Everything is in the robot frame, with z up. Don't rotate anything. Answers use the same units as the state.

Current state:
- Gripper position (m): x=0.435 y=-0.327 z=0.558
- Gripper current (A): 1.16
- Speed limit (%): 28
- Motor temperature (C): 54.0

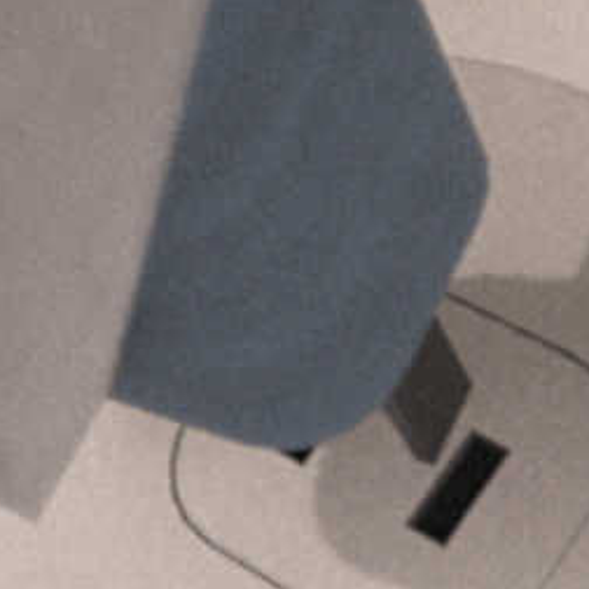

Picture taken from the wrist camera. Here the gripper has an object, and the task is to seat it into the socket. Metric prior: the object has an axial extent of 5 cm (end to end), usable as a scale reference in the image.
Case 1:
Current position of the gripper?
x=0.435 y=-0.327 z=0.558
